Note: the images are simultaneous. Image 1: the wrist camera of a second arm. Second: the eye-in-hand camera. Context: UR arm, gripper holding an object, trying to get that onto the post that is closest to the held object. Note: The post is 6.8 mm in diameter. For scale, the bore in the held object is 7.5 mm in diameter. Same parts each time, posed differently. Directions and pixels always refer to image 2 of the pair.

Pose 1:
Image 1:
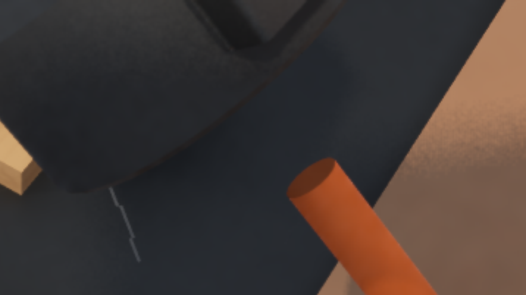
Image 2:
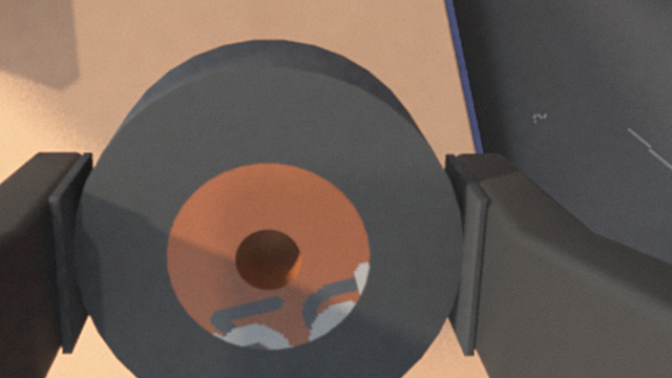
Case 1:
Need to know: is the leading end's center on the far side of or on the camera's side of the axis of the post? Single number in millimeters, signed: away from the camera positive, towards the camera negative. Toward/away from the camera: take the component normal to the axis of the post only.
-1.3
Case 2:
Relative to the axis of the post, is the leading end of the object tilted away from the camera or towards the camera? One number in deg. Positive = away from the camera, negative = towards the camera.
0
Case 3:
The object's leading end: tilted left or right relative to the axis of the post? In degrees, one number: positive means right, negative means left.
0

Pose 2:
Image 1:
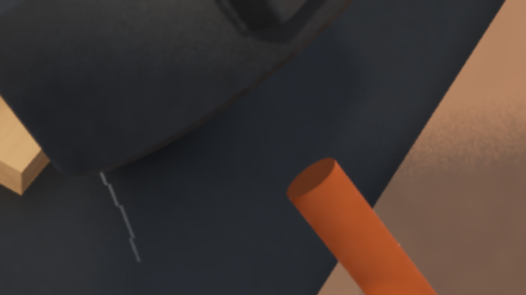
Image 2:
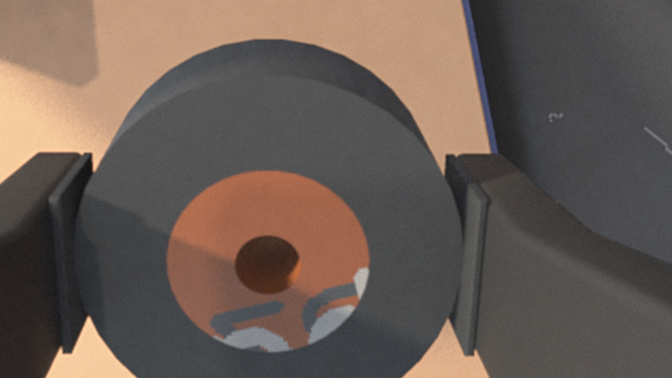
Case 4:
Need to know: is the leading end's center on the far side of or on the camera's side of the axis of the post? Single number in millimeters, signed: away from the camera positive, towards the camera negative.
-1.4
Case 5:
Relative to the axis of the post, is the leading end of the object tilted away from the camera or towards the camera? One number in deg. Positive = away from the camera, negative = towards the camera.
-3
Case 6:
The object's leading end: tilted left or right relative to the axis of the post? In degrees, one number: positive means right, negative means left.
1

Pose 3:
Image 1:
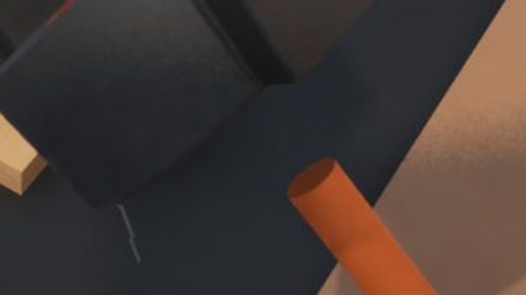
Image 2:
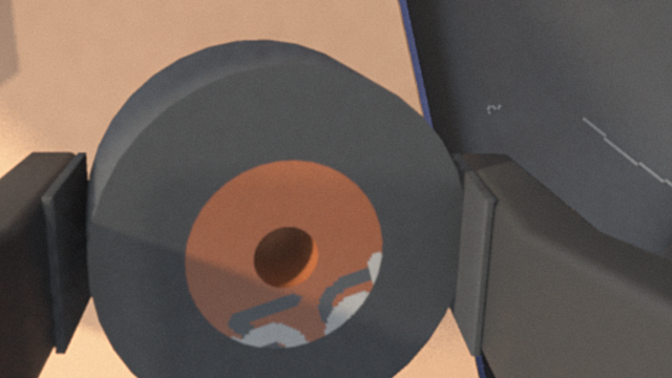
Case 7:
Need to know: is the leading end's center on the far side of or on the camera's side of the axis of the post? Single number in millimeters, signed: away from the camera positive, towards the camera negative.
1.6
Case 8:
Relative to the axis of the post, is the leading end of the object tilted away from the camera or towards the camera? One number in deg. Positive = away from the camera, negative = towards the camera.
-1
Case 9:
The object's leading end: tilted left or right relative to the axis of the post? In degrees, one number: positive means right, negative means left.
-8

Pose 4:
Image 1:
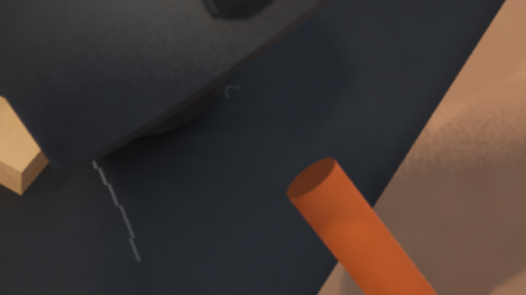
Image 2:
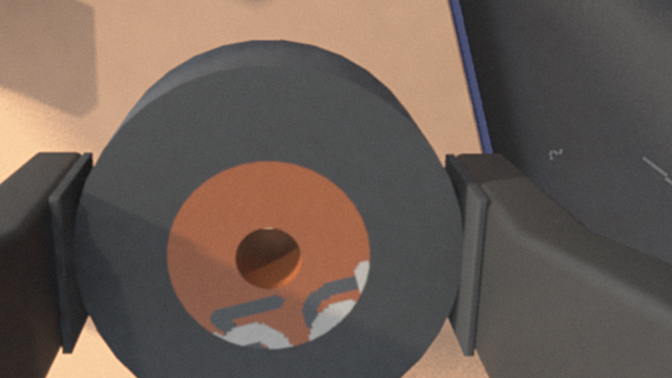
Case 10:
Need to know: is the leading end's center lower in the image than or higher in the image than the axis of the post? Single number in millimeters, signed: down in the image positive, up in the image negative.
0.6
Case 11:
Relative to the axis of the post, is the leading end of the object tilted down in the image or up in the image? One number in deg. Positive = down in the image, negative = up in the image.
-9
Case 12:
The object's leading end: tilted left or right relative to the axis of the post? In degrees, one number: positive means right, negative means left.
-6

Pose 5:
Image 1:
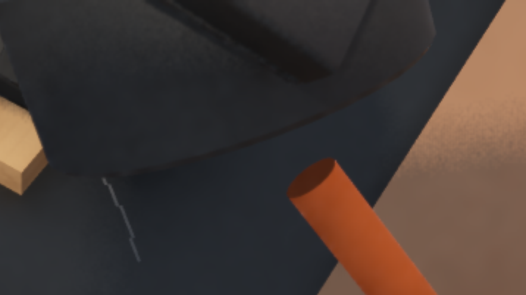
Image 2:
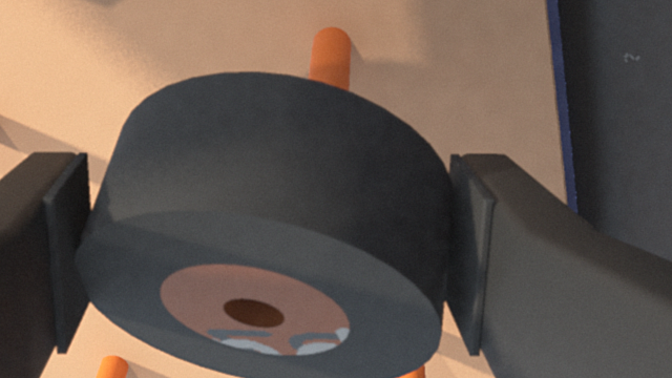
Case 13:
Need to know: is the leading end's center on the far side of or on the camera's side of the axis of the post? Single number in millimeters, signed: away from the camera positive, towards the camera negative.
-3.1
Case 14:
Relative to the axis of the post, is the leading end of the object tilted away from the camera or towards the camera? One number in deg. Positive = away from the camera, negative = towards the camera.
-20
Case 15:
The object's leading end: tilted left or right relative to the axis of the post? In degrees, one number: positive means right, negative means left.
4

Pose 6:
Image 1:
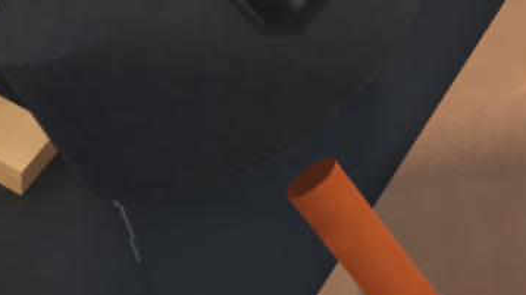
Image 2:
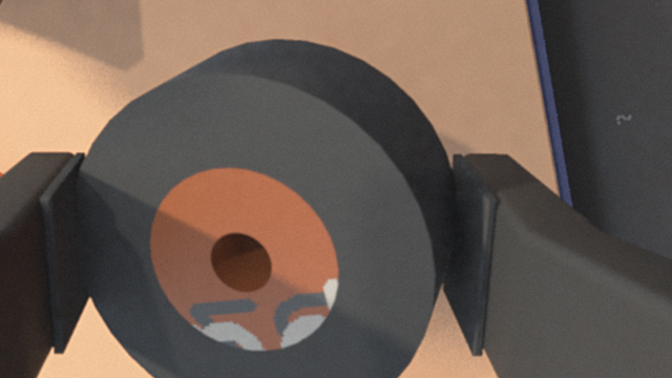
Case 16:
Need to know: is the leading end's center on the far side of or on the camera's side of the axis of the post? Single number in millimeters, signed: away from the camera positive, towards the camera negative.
0.8
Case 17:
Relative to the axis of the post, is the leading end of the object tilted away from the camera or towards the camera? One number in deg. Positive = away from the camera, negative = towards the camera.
-5
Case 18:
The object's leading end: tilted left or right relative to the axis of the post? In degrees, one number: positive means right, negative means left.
9
